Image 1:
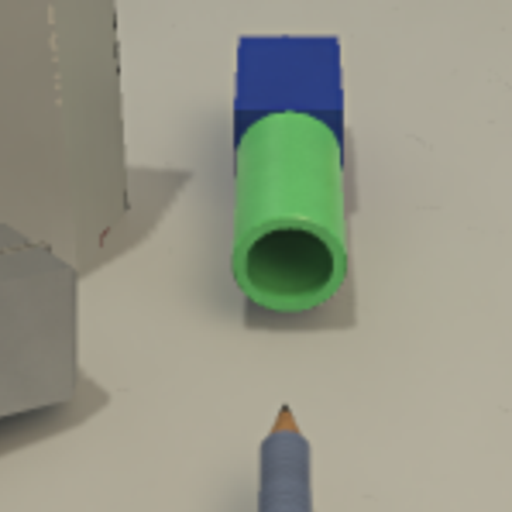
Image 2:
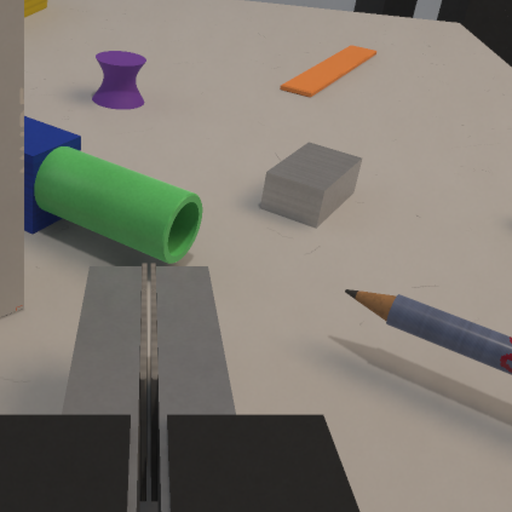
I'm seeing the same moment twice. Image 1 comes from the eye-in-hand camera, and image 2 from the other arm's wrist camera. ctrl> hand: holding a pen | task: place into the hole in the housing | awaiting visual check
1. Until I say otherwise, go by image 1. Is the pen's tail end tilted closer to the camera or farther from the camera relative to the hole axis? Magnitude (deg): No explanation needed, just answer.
0°

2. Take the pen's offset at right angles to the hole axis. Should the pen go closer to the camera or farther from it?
Farther
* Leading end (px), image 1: (285, 406)
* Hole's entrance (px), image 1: (289, 265)
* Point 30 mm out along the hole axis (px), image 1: (289, 363)
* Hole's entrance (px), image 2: (183, 229)
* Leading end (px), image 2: (345, 290)
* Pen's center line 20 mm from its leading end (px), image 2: (435, 326)
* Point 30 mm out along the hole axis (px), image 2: (293, 272)
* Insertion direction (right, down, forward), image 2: [-0.82, -0.34, 0.46]
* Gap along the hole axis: 42.9 mm
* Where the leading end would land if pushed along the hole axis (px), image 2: (182, 226)
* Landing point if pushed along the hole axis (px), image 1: (285, 259)
